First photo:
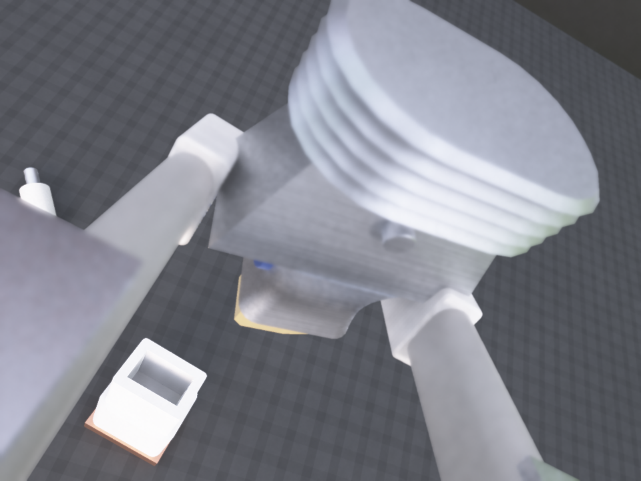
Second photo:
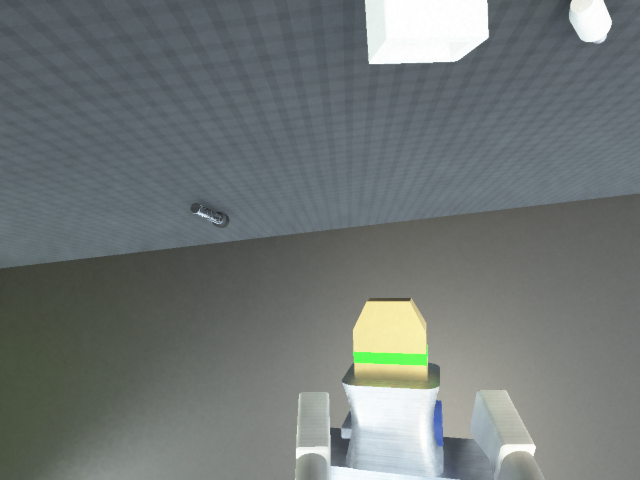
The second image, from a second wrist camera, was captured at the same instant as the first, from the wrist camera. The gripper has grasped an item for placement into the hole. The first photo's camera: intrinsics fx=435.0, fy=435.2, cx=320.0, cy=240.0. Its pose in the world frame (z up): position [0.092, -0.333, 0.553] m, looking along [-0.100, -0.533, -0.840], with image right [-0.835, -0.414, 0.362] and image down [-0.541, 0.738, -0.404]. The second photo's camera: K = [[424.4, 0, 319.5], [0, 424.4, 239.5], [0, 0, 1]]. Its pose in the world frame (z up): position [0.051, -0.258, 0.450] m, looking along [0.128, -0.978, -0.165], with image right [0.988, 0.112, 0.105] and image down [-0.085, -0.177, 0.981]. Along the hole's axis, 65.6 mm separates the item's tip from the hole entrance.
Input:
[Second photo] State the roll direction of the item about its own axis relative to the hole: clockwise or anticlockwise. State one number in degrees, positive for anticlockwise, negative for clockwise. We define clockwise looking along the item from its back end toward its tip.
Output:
23.3

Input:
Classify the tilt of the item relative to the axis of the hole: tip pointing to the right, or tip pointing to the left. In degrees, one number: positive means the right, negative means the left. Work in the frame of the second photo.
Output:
0.8

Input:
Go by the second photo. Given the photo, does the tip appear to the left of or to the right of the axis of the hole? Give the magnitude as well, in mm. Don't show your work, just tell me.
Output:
13 mm left

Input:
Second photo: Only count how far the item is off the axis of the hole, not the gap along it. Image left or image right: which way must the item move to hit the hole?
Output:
Image right

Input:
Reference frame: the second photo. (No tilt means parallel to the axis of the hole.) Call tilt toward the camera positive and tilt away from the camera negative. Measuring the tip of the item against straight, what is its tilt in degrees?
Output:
-5.0°

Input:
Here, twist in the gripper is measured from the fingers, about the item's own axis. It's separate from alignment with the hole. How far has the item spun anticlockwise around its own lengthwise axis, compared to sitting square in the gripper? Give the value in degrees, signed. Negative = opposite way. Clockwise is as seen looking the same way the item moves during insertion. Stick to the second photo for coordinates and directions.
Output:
15.4

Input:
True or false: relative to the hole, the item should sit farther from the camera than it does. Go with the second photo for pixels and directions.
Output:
True

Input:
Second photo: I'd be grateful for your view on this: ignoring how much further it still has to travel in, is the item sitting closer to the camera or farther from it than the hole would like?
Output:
closer
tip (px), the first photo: [263, 317]
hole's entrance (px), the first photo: [162, 377]
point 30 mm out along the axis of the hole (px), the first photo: [182, 341]
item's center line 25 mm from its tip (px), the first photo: [307, 272]
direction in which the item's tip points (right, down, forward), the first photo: [-0.46, 0.50, 0.73]
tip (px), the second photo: [389, 299]
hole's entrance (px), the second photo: [425, 51]
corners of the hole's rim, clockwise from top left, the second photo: [396, 43], [470, 41], [450, 57], [383, 59]
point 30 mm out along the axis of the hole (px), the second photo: [430, 164]
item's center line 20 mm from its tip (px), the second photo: [392, 373]
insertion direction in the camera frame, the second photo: [-0.07, -0.99, -0.09]
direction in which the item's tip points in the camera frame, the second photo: [-0.04, -1.00, 0.00]
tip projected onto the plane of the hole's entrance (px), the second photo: [374, 50]
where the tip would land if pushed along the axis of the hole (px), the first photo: [194, 402]

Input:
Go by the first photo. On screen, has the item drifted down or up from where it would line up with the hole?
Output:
Down

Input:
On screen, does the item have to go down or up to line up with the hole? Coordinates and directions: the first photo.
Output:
Up
